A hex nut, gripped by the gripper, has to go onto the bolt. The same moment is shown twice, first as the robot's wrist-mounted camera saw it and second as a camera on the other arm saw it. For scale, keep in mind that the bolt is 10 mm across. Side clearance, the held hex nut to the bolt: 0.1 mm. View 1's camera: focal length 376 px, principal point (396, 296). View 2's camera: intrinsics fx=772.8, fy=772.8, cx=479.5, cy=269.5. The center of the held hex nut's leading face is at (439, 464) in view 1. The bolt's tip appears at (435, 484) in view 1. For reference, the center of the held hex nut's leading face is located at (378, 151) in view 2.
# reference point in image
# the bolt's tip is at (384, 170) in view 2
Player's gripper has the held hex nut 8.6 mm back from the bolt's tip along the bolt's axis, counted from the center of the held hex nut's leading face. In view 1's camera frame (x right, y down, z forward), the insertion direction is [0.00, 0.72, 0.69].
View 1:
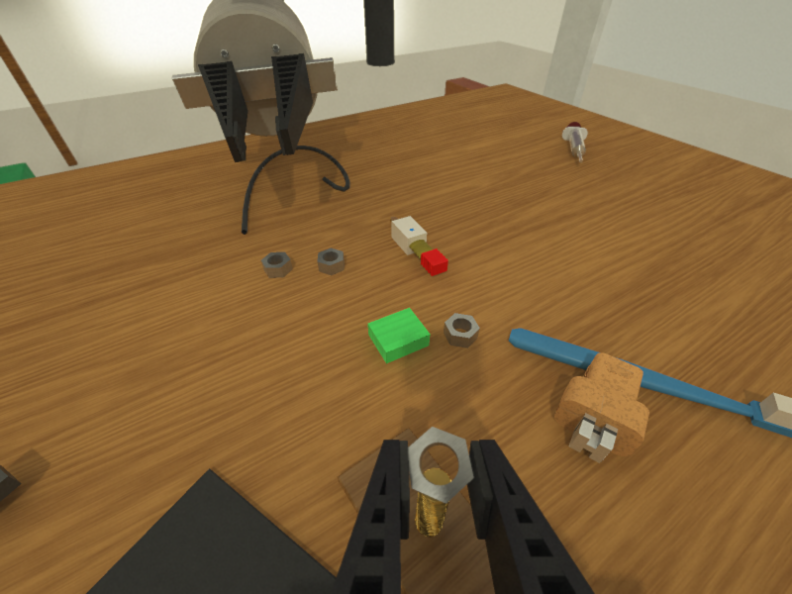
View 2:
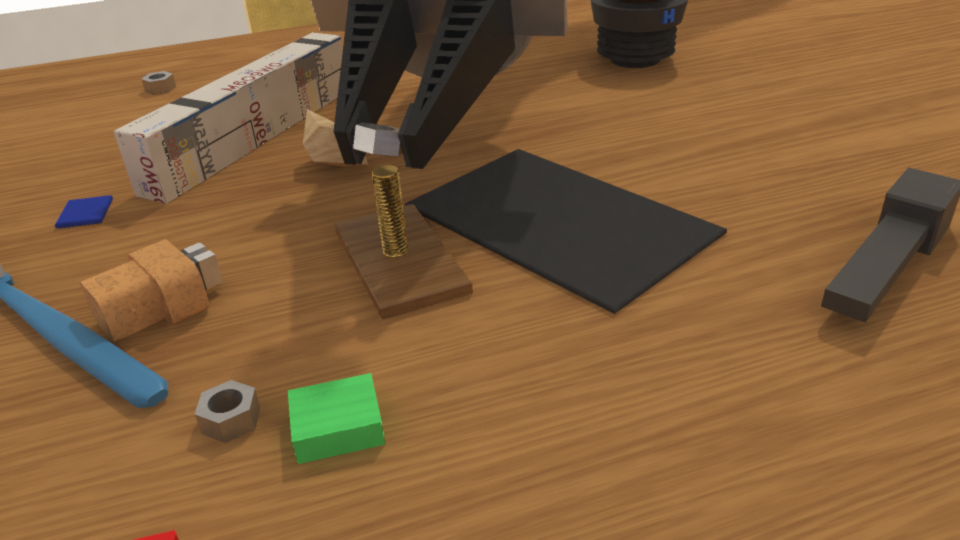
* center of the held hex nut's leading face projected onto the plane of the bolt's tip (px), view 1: (437, 476)
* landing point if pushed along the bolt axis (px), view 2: (381, 173)
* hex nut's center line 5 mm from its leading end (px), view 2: (380, 137)
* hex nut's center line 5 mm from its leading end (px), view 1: (439, 464)
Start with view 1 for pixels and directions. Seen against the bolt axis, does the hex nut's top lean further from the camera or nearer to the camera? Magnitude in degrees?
nearer, 21°
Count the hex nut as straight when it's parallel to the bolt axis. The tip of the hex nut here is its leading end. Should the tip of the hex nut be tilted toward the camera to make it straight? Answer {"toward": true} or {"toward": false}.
{"toward": true}
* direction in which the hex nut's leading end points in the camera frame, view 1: [0.13, 0.44, 0.89]
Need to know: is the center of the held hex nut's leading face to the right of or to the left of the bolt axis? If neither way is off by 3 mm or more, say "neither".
neither
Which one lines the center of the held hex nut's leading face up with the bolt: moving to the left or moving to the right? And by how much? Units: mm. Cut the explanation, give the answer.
0 mm
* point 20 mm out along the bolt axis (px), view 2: (378, 119)
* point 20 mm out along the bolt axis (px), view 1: (441, 454)
